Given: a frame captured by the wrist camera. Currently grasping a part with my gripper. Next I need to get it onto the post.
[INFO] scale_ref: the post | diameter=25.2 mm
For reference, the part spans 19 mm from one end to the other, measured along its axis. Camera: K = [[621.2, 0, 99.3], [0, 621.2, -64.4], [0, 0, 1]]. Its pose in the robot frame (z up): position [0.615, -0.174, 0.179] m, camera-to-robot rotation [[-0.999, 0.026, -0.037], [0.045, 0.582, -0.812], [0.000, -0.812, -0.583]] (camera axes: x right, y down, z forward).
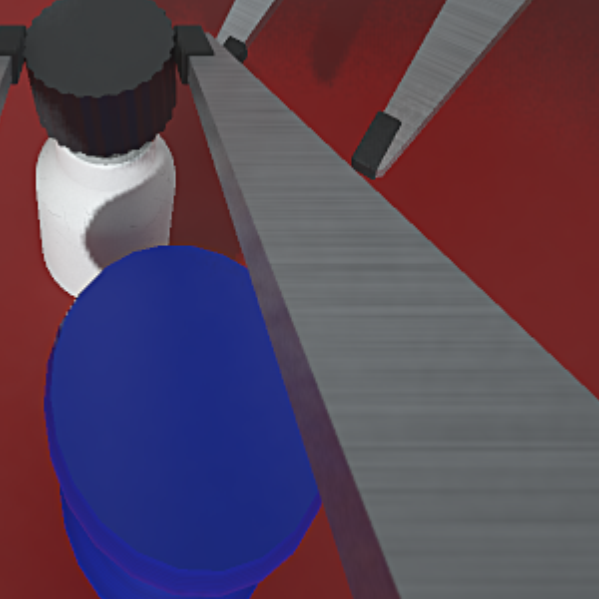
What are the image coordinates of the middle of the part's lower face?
[106, 96]
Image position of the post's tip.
[106, 121]
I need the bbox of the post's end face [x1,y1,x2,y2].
[56, 83, 155, 165]
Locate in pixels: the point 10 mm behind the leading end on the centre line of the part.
[102, 66]
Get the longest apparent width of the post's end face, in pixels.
99 px
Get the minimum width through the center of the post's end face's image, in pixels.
81 px
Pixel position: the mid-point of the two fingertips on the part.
[99, 39]
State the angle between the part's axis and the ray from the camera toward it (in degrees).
40 degrees
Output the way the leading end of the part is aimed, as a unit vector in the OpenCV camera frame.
[0.09, 0.81, 0.58]
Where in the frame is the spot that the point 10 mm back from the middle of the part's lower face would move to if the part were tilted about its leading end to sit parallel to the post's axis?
[106, 66]
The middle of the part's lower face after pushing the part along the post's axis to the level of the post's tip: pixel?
[105, 125]
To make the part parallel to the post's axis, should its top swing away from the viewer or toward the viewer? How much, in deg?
0 degrees
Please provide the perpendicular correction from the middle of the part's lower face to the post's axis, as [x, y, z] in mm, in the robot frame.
[-0.1, -1.0, 0.0]
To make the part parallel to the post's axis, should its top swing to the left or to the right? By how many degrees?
Right, 5 degrees
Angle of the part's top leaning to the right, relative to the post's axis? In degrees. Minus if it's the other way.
-5
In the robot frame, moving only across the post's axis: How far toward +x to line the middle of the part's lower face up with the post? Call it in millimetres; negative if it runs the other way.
-0.1
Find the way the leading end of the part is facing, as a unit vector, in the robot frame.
[-0.09, 0.01, -1.00]
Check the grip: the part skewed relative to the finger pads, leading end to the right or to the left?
Right
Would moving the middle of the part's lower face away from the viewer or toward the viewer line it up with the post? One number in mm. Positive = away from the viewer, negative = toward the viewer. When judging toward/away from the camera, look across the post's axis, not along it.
+1.0
